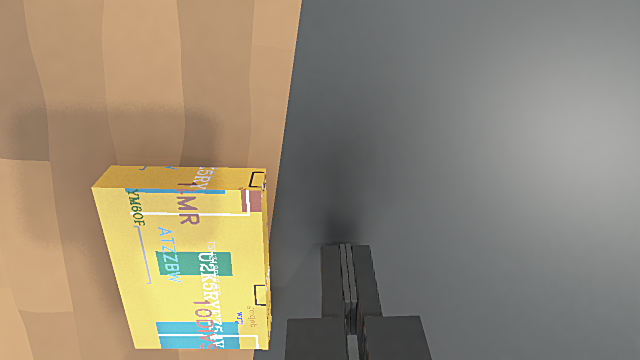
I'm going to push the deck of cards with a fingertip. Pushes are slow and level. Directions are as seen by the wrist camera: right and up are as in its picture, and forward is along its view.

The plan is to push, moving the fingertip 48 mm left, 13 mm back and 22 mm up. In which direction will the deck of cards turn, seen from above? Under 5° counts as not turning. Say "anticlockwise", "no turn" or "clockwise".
anticlockwise

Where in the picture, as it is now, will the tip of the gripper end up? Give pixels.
[224, 210]
